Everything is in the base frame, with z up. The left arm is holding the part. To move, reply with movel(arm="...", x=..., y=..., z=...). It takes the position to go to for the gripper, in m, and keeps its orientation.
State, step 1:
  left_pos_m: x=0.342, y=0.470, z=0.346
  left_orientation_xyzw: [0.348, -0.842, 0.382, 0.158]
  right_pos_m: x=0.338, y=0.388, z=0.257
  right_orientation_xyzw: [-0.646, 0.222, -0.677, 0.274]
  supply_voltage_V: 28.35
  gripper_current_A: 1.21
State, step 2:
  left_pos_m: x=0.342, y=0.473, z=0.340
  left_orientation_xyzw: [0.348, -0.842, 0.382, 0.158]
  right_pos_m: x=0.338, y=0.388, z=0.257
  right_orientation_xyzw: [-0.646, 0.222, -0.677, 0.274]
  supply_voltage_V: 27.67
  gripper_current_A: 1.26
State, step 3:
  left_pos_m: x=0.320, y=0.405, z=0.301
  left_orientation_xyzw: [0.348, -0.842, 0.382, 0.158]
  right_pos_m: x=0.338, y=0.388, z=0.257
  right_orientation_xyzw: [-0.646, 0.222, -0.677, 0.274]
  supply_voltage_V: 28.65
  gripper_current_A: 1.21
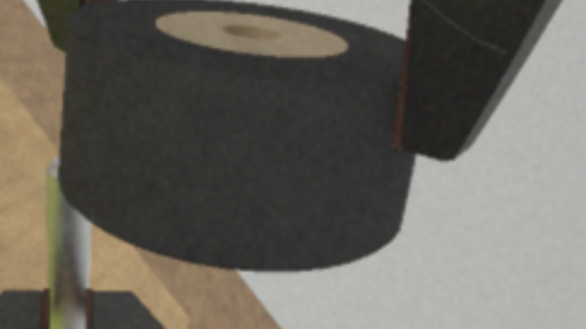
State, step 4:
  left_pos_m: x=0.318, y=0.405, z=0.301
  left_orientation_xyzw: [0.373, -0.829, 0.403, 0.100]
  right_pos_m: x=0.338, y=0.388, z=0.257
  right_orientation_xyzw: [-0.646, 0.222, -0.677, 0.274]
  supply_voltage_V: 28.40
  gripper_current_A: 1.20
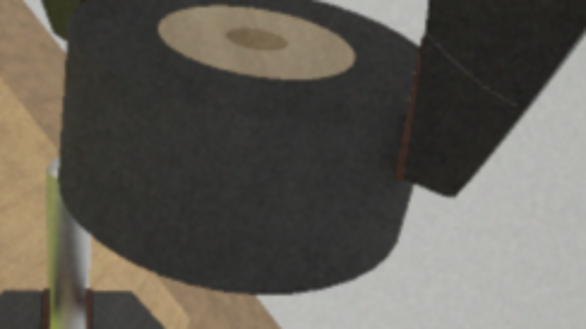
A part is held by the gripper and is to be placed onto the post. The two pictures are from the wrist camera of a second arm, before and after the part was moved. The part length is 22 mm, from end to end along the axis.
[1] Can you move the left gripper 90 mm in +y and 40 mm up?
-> movel(arm="left", x=0.318, y=0.495, z=0.341)
